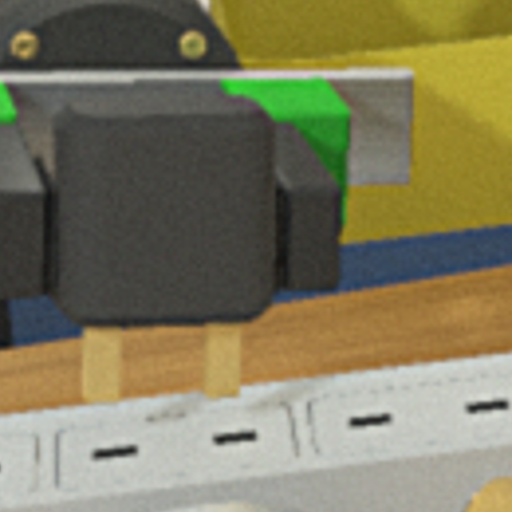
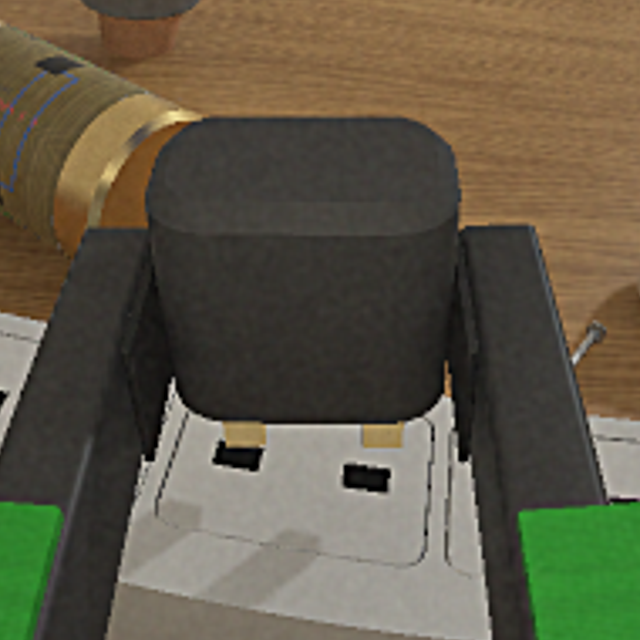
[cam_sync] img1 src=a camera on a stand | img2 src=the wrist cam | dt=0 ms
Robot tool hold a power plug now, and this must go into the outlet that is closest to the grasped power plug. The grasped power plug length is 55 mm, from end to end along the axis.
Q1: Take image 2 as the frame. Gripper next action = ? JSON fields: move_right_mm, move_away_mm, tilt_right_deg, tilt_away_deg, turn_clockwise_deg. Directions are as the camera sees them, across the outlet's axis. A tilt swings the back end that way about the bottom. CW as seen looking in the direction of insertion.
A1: {"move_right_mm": -1.4, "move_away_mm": 1.3, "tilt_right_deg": 7, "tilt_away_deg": 3, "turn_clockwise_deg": 7}
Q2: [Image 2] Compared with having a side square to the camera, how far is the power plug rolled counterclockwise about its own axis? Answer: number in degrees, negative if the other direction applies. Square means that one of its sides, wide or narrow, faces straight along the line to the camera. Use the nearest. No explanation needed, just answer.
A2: -4
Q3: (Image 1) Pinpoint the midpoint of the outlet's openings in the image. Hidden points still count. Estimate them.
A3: (175, 445)
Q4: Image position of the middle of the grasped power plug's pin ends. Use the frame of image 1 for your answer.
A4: (162, 399)
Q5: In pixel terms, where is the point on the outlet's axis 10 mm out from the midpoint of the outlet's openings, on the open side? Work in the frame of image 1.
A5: (169, 393)
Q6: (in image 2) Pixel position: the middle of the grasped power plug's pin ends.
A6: (314, 440)
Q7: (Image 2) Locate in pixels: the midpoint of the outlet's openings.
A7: (301, 467)
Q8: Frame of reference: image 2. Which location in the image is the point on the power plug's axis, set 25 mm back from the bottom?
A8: (309, 329)
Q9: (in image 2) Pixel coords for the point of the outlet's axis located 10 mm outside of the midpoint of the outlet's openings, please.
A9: (306, 428)
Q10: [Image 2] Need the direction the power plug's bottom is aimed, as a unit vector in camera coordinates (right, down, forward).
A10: [-0.01, 0.85, 0.52]
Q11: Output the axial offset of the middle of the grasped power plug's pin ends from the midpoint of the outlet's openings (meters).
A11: 0.009
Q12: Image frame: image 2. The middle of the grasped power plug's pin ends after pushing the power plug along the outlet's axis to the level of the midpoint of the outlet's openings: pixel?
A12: (309, 474)
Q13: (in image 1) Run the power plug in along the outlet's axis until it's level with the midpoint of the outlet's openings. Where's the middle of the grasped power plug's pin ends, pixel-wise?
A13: (166, 444)
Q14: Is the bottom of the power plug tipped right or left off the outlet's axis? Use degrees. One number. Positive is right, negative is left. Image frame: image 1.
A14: -7
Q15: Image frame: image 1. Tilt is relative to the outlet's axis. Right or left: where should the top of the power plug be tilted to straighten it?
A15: left
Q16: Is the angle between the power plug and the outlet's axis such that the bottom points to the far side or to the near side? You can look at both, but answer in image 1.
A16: near side
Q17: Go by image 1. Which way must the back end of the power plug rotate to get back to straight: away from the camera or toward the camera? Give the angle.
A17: Toward the camera, 3°
